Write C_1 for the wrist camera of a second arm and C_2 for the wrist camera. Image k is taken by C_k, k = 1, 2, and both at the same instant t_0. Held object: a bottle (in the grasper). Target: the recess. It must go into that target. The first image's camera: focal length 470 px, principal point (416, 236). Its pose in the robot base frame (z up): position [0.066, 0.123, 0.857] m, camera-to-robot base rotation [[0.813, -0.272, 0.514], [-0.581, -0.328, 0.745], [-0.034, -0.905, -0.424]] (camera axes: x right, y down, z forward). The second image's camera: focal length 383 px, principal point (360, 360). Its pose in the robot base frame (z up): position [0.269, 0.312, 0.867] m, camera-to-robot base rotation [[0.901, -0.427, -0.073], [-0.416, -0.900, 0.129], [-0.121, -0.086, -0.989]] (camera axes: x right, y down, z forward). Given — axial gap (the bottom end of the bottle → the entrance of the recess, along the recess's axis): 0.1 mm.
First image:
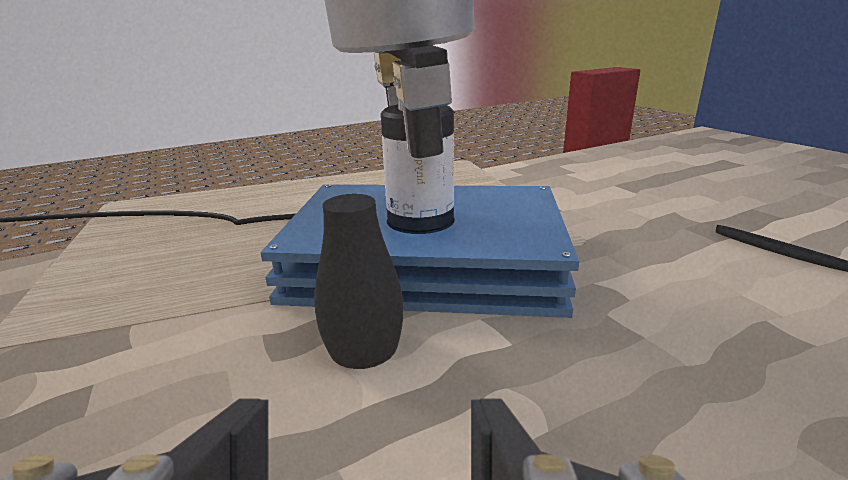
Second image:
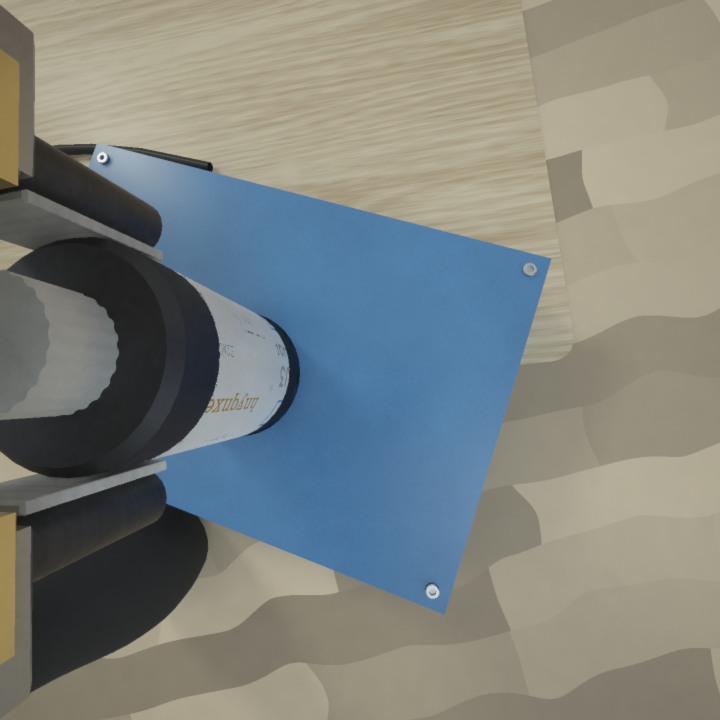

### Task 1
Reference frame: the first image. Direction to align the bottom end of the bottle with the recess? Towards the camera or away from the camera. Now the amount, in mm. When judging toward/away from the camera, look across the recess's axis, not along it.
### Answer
0.1 mm away
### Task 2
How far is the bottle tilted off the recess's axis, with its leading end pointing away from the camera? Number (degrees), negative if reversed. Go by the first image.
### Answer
0
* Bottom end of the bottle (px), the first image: (420, 219)
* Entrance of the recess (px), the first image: (420, 219)
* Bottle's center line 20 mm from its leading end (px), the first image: (419, 188)
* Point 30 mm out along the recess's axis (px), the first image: (419, 173)
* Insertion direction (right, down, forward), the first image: [0.03, 0.90, 0.42]
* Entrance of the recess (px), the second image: (239, 373)
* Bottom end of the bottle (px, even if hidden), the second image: (239, 373)
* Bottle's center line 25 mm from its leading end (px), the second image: (199, 369)
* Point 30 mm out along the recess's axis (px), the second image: (189, 367)
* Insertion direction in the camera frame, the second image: [0.12, 0.09, 0.99]
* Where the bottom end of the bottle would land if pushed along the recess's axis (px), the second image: (239, 373)
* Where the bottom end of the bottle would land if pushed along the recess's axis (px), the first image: (420, 219)
